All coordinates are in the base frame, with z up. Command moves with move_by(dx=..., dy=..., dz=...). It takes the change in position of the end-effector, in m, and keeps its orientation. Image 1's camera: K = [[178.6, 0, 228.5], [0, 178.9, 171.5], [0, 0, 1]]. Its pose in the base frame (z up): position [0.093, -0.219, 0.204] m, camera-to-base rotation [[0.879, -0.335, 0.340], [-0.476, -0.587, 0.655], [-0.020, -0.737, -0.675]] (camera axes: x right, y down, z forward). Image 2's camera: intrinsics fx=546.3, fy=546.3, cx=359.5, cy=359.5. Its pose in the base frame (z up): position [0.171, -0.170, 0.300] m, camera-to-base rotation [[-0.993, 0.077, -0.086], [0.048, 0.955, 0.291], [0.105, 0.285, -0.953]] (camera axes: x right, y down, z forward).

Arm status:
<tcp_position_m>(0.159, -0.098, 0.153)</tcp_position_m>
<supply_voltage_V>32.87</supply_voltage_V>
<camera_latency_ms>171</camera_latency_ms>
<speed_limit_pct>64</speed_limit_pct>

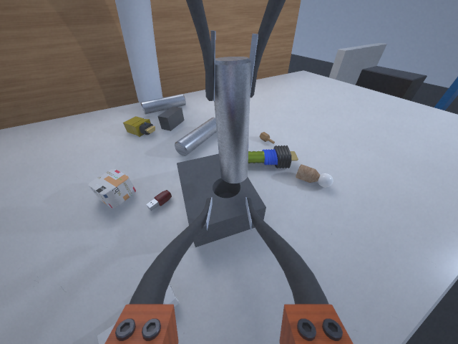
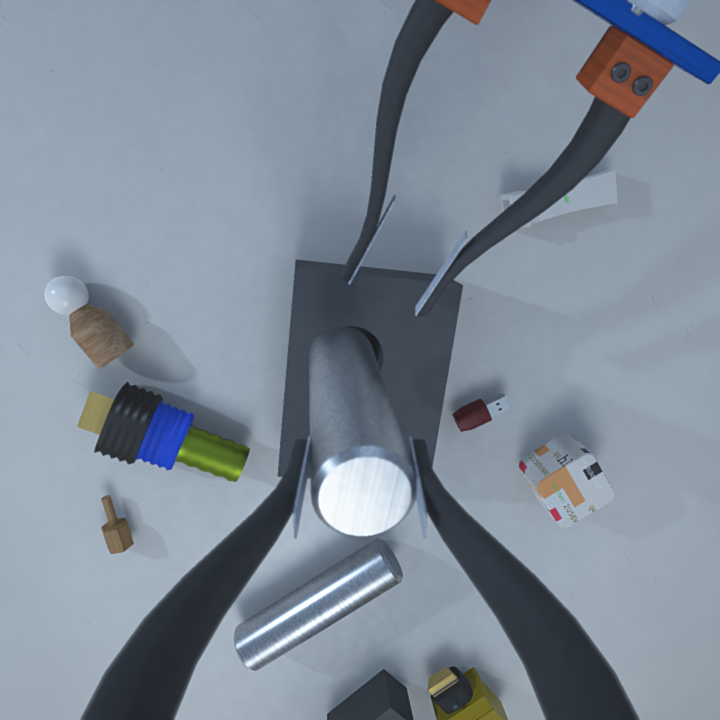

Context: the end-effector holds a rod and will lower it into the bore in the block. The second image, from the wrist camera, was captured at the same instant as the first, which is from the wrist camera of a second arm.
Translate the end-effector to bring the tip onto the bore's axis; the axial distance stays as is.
move_by(dx=-0.005, dy=0.008, dz=0.000)
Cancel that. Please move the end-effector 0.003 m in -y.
move_by(dx=0.000, dy=-0.003, dz=0.000)
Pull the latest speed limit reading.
64%
